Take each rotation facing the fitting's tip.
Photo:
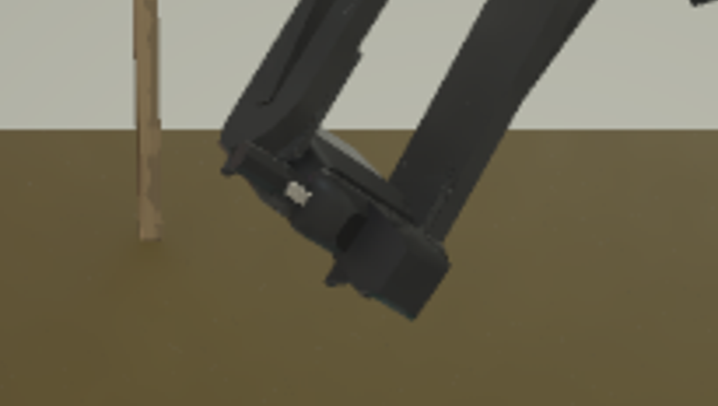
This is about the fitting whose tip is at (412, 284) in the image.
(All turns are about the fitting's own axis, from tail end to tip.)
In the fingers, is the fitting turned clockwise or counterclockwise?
counterclockwise

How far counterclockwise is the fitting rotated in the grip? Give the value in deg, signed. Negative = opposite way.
15
